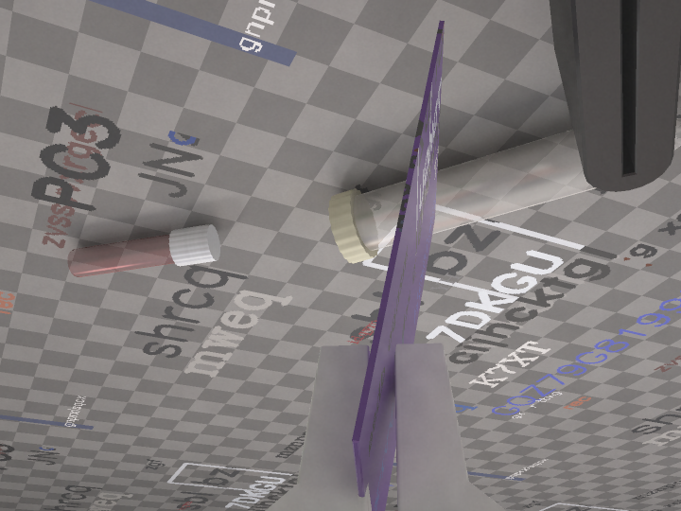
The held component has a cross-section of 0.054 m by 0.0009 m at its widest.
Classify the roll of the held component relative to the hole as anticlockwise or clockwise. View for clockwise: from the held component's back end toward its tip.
Clockwise

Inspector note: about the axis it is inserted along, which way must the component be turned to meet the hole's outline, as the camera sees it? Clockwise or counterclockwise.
counterclockwise

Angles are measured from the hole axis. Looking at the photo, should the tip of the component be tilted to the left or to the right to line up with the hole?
To the left.

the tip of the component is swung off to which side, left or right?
right

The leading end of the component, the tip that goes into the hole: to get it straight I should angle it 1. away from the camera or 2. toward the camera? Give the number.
2

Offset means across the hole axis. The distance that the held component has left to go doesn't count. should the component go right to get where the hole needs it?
yes

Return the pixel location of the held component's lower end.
(437, 131)

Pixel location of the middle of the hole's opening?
(629, 95)

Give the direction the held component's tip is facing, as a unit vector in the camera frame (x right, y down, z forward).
[0.18, -0.79, 0.59]

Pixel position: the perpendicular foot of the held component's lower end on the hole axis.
(634, 110)

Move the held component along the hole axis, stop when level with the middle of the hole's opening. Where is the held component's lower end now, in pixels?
(435, 116)

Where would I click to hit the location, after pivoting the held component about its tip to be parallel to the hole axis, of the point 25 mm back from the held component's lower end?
(448, 228)
